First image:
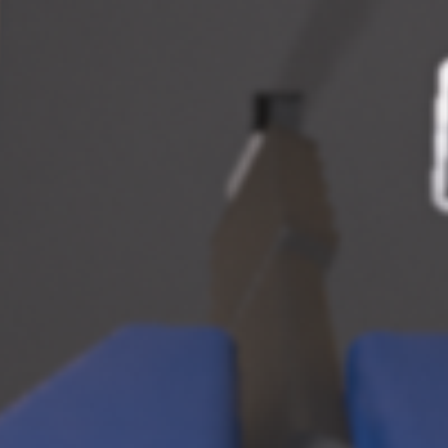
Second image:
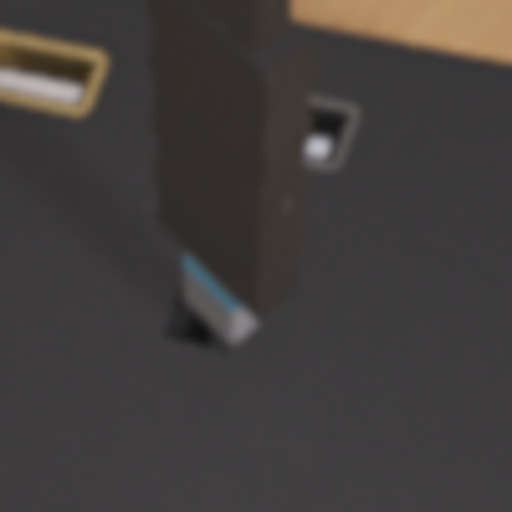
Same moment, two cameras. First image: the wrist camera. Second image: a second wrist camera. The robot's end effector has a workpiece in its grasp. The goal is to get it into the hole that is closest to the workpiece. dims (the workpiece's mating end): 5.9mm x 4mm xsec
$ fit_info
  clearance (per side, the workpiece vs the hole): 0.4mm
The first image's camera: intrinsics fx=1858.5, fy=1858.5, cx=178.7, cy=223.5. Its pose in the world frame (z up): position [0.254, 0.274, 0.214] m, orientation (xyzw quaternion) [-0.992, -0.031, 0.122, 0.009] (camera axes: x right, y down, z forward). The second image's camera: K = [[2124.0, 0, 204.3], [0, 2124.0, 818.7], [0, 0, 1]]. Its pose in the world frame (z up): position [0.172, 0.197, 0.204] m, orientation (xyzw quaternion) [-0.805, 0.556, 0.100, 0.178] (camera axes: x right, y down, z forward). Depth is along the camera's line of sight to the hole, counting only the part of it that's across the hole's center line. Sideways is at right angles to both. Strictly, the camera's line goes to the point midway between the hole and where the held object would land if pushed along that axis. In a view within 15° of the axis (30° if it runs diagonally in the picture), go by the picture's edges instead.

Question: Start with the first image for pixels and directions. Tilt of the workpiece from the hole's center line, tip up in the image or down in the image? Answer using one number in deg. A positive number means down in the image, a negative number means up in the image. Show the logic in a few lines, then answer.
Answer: Tip at (260, 168)
50 mm back along its center line: (279, 356)
If it were straight, that would be at (111, 127)
The difference has a component of 228.7 px down in the image
At about 15.01 px/mm, that's 228.7 / 15.01 = 15.2 mm
Its rear end leans asin(15.2 / 50) = 18° that way, so its tip points up in the image
=> -18

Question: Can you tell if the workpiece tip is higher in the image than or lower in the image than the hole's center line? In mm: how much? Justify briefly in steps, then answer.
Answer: Tip at (260, 168), hole at (276, 126)
Gap along the axis ≈ 5.1 mm
Pushed straight in, it lands at (271, 171)
Its miss has a component of 45.0 px down in the image
Scale that way ≈ 10.49 px/mm
Offset = 45.0 / 10.49 = 4.3 mm
=> lower, 4.3 mm

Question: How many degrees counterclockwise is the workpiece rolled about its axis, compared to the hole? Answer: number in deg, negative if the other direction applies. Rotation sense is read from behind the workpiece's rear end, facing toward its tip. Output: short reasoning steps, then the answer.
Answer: Across its tip, its midline runs from (241, 159) to (280, 178)
Matched to the hole, that would run from (239, 168) to (282, 169)
So it's rolled about 24° clockwise
=> -24

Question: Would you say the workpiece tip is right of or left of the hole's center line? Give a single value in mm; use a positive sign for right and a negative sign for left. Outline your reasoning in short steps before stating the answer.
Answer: Tip at (260, 168), hole at (276, 126)
Gap along the axis ≈ 5.1 mm
Pushed straight in, it lands at (271, 171)
Its miss has a component of 5.3 px left
Scale that way ≈ 10.32 px/mm
Offset = 5.3 / 10.32 = 0.5 mm
=> -0.5

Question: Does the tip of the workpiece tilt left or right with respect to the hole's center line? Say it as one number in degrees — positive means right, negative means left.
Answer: -12

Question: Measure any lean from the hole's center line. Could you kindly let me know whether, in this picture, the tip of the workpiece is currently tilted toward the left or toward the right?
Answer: The tip is tilted toward the left.
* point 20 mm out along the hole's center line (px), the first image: (231, 108)
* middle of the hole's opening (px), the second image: (204, 319)
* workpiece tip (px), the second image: (226, 309)
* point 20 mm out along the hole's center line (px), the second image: (114, 220)
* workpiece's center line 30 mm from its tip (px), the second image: (230, 92)
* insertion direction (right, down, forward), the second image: [0.36, 0.18, 0.92]
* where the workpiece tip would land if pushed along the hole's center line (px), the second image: (246, 333)
